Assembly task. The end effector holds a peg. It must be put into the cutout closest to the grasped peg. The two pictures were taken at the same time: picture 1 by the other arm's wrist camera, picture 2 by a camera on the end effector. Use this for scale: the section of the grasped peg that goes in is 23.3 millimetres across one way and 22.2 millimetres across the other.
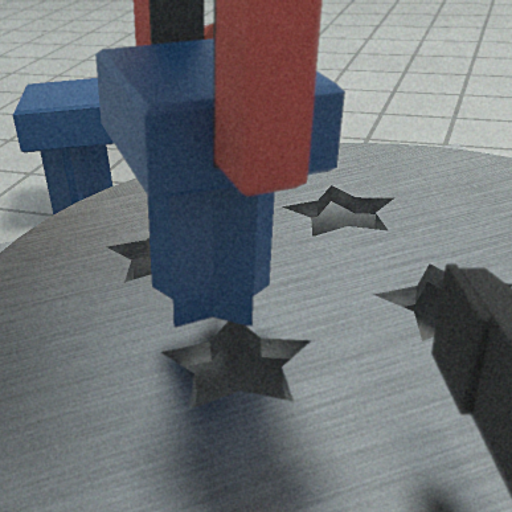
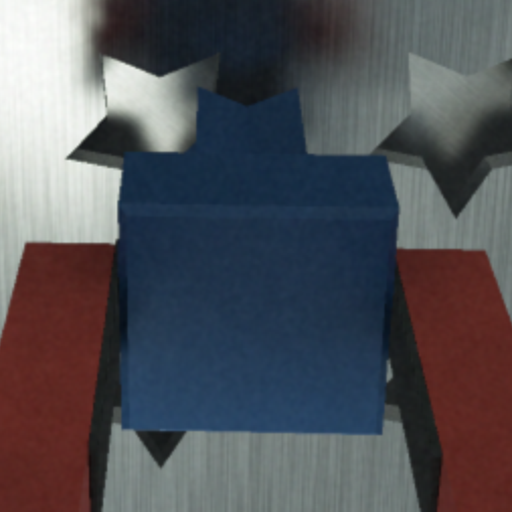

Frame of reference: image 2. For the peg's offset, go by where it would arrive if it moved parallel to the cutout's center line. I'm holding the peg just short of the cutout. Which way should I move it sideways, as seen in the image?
Left.

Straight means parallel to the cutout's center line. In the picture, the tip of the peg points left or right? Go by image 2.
right

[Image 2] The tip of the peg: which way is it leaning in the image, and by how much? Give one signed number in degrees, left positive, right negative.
-3°

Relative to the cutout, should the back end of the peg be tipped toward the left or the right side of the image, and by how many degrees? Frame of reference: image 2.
Toward the right side, 3 degrees

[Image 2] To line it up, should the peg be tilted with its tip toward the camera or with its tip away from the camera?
Tilt it 3° with its tip away from the camera.

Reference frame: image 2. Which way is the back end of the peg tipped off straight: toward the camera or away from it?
The back end is tipped away from the camera.
